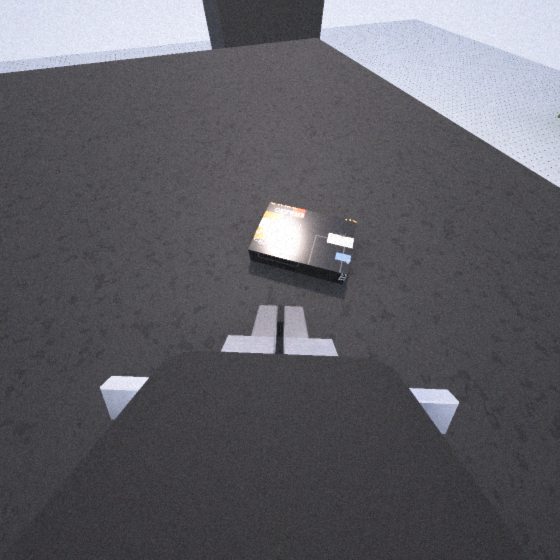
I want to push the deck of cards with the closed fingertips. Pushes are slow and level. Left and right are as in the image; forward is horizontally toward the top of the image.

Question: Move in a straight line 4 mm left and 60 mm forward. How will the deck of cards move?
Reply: It slides, and turns clockwise by about 15° (seen from above).

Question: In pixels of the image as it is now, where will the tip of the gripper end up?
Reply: [276, 246]

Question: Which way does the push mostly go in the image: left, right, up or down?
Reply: up

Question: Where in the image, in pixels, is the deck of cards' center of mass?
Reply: [303, 240]
